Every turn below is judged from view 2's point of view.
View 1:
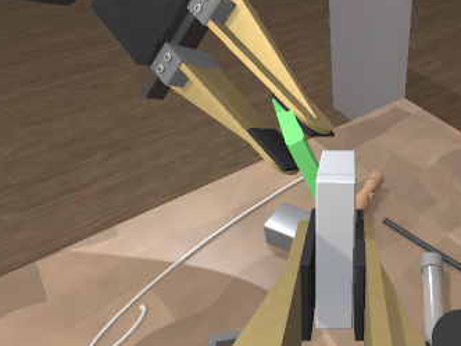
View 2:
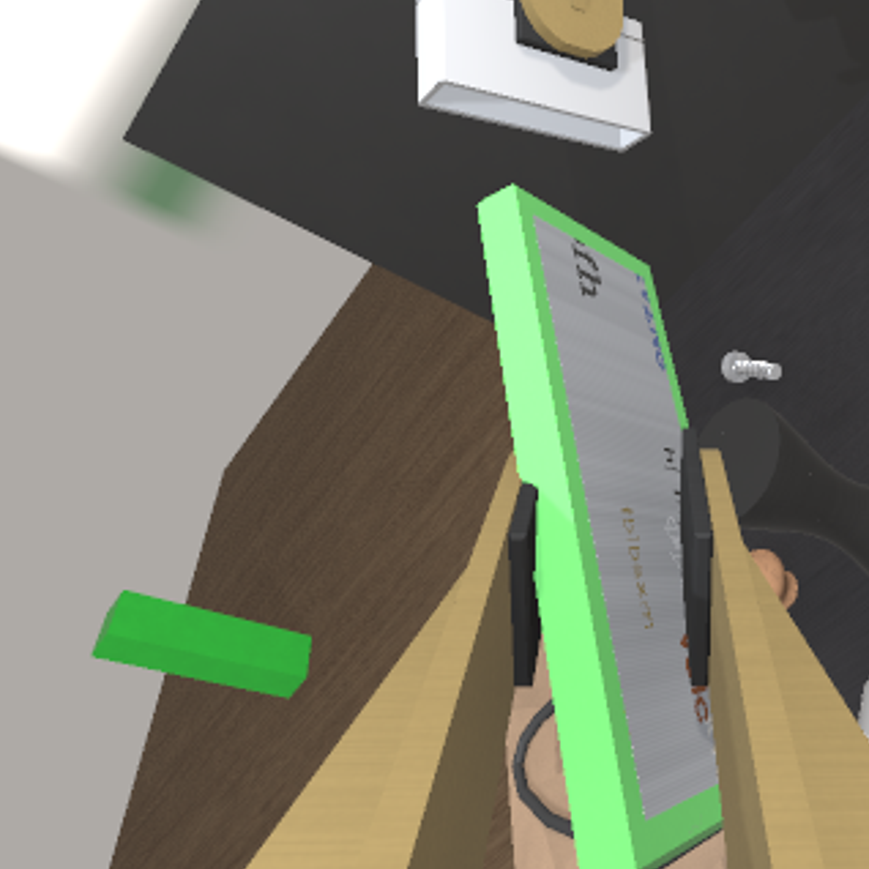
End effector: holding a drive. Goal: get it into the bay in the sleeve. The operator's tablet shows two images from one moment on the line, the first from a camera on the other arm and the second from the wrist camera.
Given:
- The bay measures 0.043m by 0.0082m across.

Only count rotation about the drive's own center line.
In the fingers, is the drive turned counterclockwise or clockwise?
counterclockwise

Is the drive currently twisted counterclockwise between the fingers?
yes

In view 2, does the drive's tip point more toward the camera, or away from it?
away
